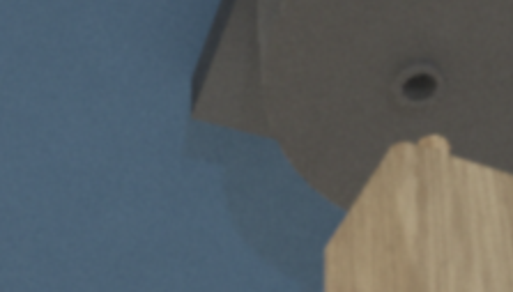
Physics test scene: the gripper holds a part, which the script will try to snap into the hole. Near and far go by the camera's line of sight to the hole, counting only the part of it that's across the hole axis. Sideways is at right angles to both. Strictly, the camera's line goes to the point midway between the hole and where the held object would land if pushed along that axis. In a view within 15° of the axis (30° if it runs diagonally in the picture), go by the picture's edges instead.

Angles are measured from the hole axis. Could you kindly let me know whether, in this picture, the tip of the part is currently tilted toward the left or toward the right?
The tip is tilted toward the right.
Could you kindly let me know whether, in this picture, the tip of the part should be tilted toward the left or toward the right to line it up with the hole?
The tip should be tilted toward the left.
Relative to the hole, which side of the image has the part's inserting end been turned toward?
Right
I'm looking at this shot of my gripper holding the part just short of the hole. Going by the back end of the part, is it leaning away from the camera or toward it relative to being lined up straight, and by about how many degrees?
Away from the camera, 2°
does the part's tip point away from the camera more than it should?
no
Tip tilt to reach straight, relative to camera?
2° away from the camera.
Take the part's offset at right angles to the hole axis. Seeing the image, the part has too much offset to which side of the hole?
The left
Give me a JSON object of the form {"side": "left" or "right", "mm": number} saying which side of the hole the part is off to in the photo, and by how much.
{"side": "left", "mm": 0.9}
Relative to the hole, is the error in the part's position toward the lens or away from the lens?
Away from the lens
